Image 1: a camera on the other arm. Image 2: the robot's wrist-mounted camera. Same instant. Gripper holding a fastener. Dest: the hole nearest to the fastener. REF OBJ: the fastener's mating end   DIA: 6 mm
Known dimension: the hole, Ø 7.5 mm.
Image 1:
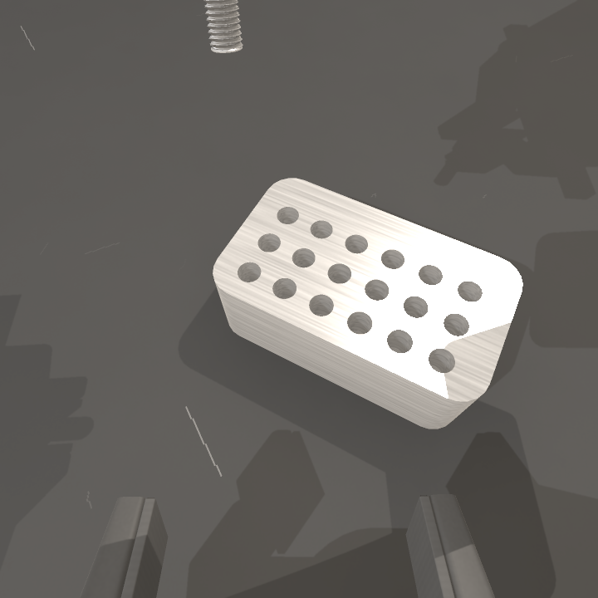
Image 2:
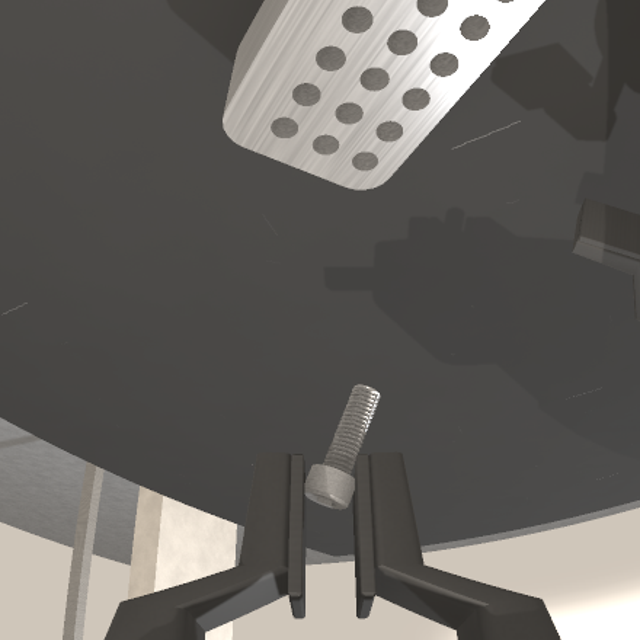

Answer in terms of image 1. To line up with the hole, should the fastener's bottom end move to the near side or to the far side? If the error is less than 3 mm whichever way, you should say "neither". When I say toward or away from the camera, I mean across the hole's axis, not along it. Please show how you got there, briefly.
Image 1: tip at (227, 49), hole at (249, 272)
Image 2: tip at (367, 391), hole at (365, 161)
Let g be the gap along the axis, d the offset away from image 1's camera, and s the offset to the right in image 1
s ≈ 3.8 mm
In image 1 it looks 40.6 mm out along the axis: 0.54 g + 0.84 d - 0.02 s = 40.6
In image 2 it looks 46.8 mm out along the axis: 0.68 g + 0.06 d - 0.73 s = 46.8
Solving: g = 72.8 mm, d = 1.7 mm
=> neither
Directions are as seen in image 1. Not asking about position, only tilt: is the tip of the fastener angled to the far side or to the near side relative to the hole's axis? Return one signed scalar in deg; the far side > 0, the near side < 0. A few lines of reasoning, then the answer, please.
If it were straight, the fastener would be seen about 57° from end-on
It's seen about 78° from end-on
Its back end leans 78 - 57 = 21° to the far side, so its tip points to the near side
=> -21
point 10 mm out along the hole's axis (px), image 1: (245, 254)
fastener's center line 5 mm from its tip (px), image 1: (223, 17)
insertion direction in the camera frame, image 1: [0.01, 0.48, 0.88]
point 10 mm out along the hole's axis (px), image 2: (366, 186)
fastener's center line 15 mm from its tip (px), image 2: (342, 455)
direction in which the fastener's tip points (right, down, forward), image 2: [0.34, -0.70, 0.62]
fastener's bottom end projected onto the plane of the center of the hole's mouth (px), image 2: (356, 152)
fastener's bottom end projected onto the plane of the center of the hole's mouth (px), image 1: (260, 264)
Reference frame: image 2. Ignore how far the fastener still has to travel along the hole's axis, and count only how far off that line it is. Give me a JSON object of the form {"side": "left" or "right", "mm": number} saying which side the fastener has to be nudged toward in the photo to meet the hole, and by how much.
{"side": "right", "mm": 2.4}
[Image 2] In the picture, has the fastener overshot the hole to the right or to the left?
It has overshot to the left.
